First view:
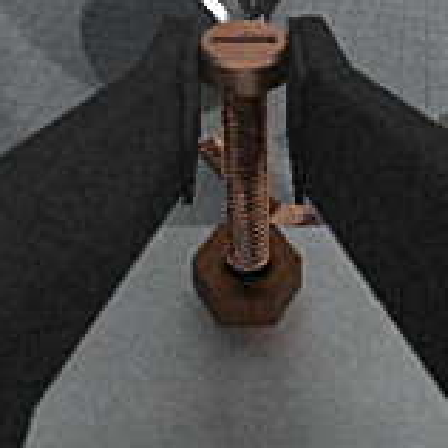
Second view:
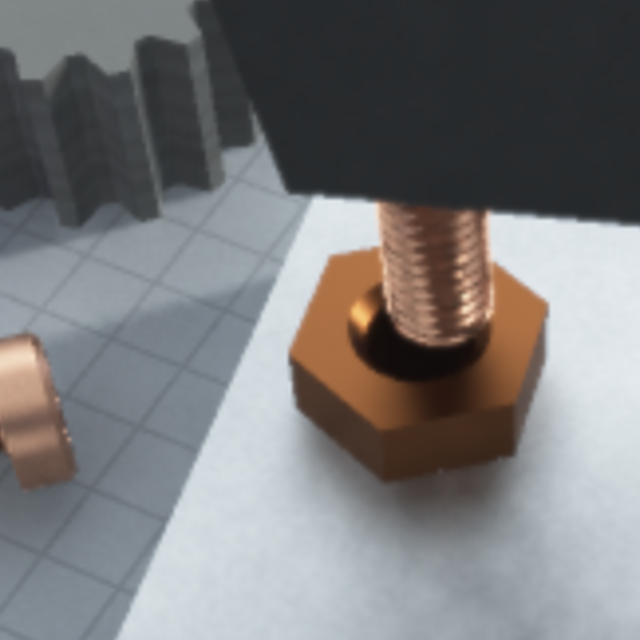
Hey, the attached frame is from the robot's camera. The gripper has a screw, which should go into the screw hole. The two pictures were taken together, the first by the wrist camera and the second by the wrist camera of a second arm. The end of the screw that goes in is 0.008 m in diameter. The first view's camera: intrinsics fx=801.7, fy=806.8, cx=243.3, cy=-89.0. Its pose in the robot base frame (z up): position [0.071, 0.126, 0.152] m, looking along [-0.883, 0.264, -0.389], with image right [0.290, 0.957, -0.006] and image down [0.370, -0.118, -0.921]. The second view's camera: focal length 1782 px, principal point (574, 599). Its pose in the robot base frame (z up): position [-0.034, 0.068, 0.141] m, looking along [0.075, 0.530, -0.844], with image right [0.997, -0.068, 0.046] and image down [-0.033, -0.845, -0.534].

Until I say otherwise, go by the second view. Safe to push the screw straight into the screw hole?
Not yet. Swing the screw's back end 3 deg right, pivoting on its lower end. Shift the screw 1.7 mm left. Then guide it straight in.
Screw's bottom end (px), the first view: (247, 255)
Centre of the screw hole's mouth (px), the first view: (246, 258)
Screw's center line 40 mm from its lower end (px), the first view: (243, 59)
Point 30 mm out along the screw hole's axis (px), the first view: (245, 123)
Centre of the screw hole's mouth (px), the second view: (420, 327)
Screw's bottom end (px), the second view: (441, 308)
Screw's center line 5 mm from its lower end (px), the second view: (437, 261)
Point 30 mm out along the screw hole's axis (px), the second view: (406, 3)
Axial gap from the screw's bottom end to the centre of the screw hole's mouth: 2.5 mm
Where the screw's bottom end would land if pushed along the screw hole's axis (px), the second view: (442, 330)
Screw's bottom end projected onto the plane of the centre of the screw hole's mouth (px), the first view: (247, 265)
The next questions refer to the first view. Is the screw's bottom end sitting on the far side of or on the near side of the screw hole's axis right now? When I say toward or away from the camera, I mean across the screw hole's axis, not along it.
Near side
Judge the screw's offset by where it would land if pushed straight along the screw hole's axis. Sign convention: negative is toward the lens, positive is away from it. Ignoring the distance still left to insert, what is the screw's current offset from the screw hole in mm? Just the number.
-1.7
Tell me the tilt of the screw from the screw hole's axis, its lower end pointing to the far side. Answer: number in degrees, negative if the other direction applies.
-3
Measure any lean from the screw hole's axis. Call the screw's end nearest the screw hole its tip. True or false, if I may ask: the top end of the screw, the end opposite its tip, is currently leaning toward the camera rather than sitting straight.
False
